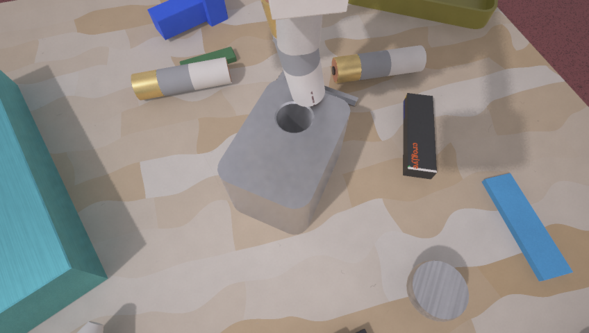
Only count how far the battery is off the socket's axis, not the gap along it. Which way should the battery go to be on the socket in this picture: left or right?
left
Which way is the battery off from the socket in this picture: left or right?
right
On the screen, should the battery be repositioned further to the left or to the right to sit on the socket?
It should be repositioned further to the left.
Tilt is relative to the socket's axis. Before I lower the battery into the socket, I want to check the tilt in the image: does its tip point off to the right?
Yes
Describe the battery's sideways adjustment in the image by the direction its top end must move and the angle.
Right, 9.8°
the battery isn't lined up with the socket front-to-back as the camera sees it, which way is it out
back, away from the camera
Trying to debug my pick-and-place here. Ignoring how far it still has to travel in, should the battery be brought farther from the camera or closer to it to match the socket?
Closer
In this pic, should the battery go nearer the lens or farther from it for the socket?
Nearer
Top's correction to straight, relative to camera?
6.4° away from the camera.
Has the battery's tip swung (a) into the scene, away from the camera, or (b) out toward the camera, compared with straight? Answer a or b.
a
